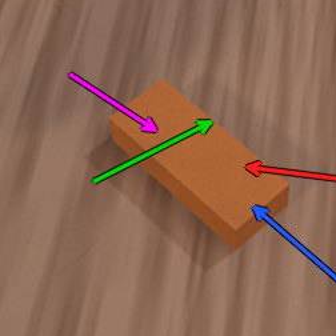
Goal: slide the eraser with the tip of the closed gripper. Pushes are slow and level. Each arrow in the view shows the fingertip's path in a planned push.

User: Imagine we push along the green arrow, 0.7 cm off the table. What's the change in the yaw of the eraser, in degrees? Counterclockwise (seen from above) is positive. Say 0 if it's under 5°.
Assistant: -52
